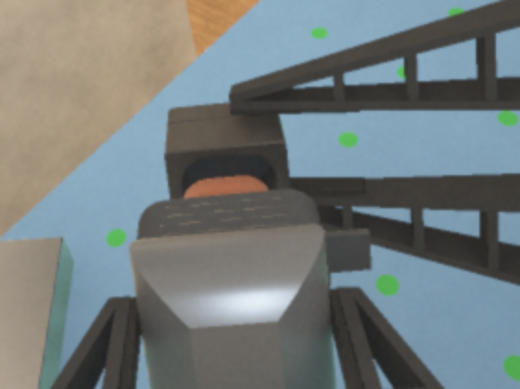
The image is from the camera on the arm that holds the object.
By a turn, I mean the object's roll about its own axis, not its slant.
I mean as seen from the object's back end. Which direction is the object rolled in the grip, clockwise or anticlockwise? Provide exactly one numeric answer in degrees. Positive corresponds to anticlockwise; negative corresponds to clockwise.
3

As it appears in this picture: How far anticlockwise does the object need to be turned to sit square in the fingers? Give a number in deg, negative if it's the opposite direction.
-3
